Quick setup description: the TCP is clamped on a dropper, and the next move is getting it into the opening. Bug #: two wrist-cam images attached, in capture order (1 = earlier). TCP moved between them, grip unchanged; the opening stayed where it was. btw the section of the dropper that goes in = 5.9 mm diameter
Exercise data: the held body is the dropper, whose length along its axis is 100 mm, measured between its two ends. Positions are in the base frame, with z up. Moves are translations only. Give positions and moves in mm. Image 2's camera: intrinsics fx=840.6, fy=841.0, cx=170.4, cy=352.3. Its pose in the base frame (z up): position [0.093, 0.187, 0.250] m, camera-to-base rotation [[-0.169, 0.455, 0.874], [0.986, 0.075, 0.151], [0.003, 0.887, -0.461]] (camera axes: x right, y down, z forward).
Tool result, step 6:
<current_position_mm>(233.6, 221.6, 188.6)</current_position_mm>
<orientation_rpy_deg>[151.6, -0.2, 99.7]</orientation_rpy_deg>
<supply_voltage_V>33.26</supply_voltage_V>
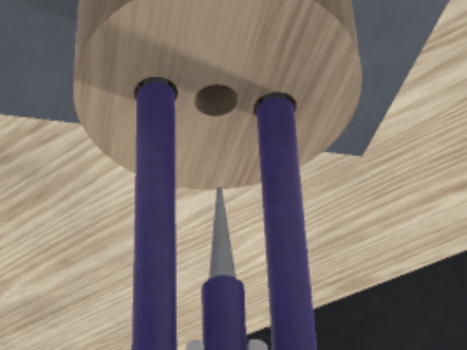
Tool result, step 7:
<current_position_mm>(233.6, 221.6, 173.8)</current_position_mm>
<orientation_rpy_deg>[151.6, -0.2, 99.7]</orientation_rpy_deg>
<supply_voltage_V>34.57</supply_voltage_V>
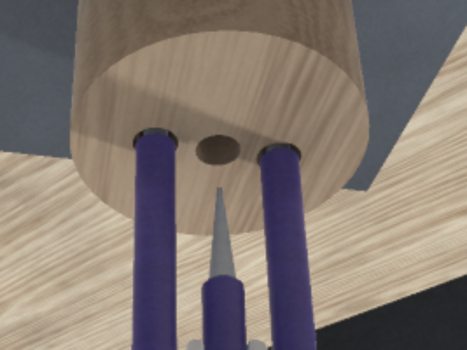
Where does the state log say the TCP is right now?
(233.6, 221.6, 173.8)
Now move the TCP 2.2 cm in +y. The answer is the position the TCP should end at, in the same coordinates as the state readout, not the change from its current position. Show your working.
Now at (233.6, 221.6, 173.8)
Move by (0.0, 22.0, 0.0)
x: 233.6 + 0.0 = 233.6
y: 221.6 + 22.0 = 243.6
z: 173.8 + 0.0 = 173.8
Final answer: (233.6, 243.6, 173.8)
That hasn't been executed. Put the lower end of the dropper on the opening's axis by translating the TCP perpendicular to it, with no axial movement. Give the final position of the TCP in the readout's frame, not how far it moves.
(233.1, 221.5, 173.8)
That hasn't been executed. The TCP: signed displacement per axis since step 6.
(0.0, 0.0, -14.8)
